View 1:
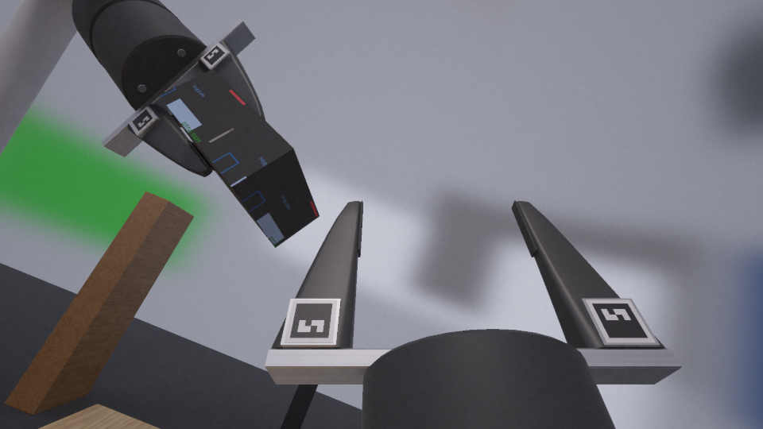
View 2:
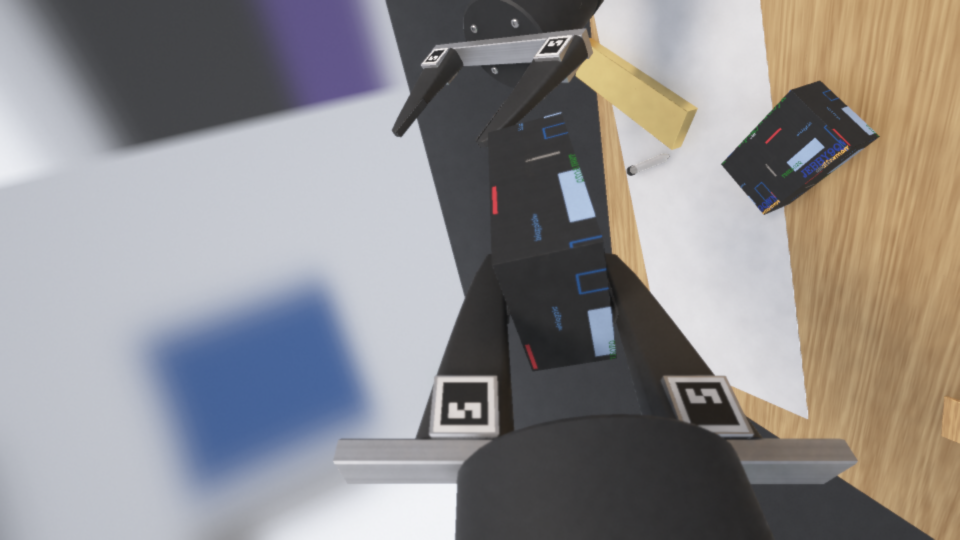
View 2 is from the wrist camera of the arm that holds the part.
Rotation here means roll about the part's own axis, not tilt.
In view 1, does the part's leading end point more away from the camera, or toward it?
toward

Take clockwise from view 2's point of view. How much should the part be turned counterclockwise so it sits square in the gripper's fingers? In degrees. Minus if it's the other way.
-16
